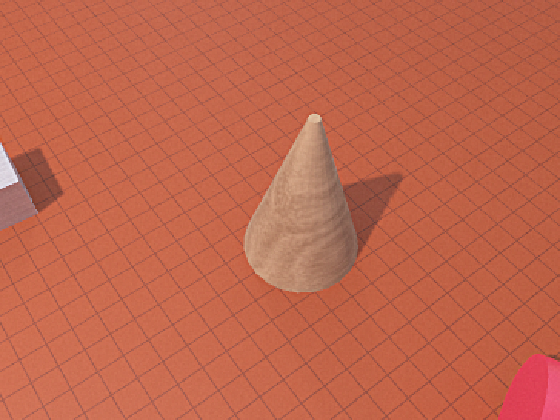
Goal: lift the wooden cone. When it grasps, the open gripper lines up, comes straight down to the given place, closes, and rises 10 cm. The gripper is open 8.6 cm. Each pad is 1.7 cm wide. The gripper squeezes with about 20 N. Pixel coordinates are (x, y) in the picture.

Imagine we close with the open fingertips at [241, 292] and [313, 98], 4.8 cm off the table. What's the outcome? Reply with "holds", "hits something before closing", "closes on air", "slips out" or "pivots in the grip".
holds
